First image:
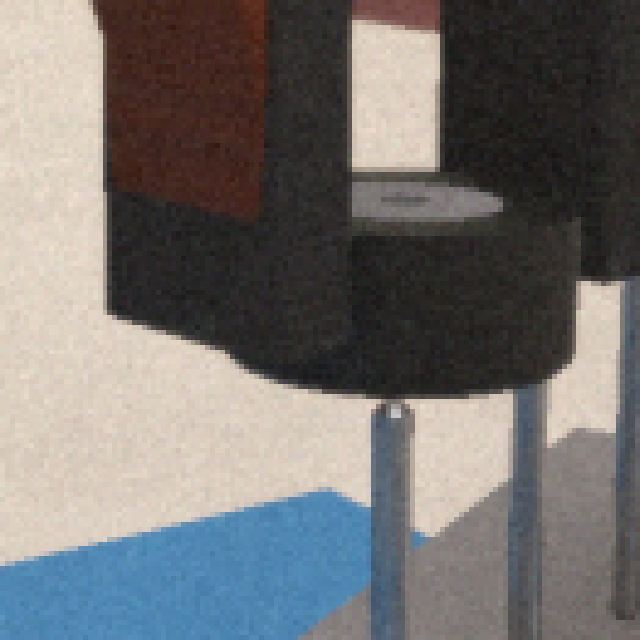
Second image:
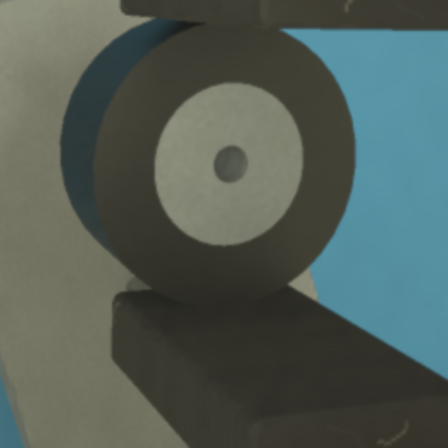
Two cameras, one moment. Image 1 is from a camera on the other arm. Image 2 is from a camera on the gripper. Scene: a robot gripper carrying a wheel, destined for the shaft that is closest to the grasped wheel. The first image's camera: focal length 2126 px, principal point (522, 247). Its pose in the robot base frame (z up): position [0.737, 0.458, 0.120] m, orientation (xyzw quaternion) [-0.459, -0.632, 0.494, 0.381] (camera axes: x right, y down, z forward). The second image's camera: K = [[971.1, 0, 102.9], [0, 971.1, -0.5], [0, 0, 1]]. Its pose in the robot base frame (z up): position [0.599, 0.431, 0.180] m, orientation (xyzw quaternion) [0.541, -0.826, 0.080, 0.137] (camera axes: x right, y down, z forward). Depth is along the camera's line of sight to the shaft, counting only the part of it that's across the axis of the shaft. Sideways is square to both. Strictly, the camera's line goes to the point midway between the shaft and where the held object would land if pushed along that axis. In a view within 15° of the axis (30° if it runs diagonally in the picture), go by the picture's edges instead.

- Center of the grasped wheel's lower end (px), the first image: (398, 352)
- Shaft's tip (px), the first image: (393, 402)
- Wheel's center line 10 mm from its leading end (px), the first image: (401, 244)
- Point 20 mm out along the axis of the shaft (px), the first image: (396, 188)
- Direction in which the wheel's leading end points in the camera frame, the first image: [-0.04, 0.98, 0.20]
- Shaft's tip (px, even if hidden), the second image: (182, 149)
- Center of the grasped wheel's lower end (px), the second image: (181, 141)
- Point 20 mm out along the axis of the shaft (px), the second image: (252, 179)
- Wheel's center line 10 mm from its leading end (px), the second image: (215, 157)
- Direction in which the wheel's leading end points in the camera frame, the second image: [-0.31, -0.04, 0.95]
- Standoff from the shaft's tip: 6 mm
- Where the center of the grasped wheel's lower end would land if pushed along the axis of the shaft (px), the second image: (165, 135)
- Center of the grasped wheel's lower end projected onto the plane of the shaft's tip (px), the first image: (397, 412)
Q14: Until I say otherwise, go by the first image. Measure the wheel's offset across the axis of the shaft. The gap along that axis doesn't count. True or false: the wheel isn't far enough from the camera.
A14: True
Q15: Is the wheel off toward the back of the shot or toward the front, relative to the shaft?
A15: Toward the front
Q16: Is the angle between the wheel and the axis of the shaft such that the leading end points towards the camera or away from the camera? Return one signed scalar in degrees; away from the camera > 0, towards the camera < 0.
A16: -1
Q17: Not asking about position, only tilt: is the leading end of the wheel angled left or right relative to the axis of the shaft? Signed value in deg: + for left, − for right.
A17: 1
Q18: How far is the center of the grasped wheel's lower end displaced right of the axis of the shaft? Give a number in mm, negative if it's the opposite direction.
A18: 0
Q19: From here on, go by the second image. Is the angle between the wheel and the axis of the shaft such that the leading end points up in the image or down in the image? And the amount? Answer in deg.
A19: Up, 1°
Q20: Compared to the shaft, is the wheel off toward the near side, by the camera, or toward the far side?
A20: Toward the near side, 3 mm.
